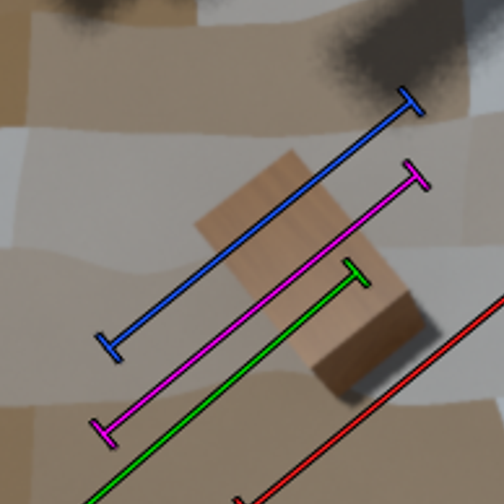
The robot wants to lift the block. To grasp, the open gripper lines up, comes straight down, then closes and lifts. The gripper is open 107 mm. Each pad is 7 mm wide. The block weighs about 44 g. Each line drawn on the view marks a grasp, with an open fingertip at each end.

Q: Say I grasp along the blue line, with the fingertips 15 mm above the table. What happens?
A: It's held firmly, and lifts cleanly.
